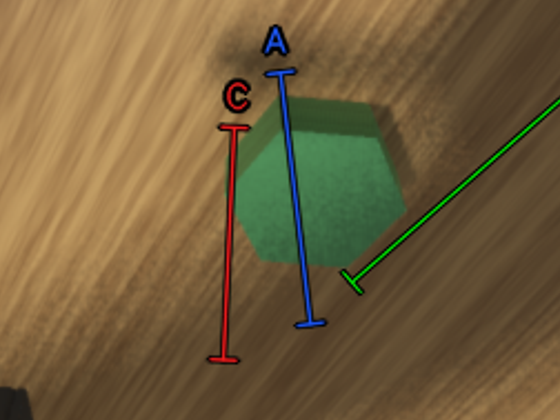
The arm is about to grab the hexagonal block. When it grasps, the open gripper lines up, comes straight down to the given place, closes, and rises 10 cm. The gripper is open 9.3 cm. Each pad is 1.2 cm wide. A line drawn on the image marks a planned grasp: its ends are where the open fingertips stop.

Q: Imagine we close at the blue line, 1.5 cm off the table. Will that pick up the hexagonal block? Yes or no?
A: Yes
